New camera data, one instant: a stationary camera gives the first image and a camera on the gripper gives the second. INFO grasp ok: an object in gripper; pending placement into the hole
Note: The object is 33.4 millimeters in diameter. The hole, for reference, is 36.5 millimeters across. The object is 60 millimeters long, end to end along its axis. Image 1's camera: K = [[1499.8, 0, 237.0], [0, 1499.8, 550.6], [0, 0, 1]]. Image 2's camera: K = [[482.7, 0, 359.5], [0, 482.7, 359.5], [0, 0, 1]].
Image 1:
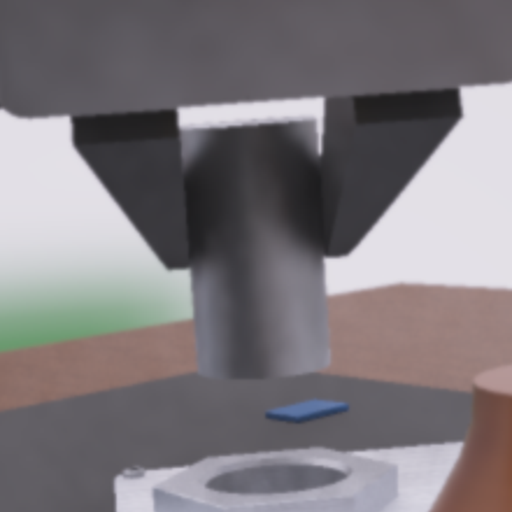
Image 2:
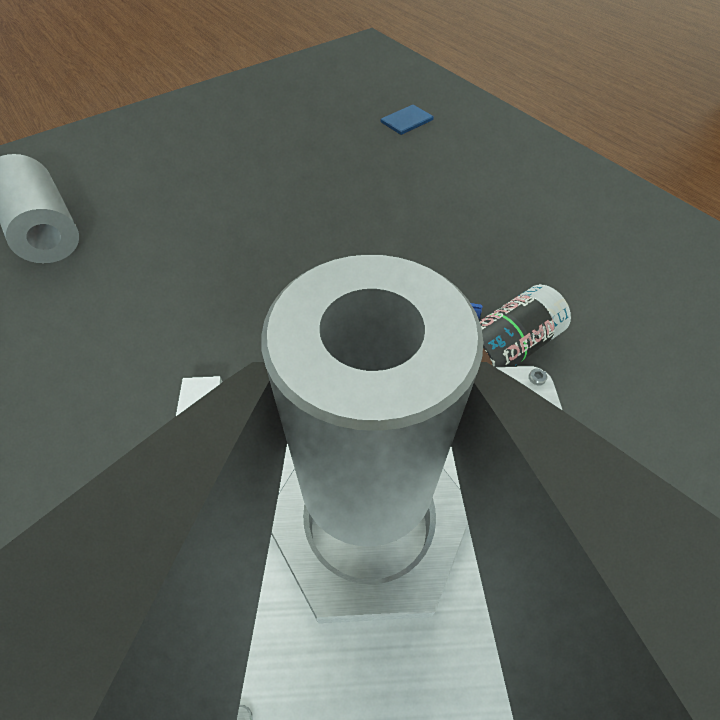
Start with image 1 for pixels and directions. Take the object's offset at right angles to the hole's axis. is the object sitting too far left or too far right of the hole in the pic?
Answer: too far left

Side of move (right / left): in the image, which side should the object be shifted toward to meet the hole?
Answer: Right
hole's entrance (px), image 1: [275, 474]
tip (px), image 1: [264, 367]
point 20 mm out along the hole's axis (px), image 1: [270, 397]
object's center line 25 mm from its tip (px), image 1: [257, 266]
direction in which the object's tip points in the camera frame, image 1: [0.07, 0.96, 0.28]
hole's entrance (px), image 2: [369, 512]
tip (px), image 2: [367, 477]
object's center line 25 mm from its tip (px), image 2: [368, 432]
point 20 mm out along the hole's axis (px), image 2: [370, 488]
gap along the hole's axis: 27.9 mm
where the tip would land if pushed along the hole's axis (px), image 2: [366, 512]
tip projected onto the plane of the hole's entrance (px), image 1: [271, 475]

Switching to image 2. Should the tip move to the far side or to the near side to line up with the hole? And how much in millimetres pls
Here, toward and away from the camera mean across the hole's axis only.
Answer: 0.1 mm to the far side
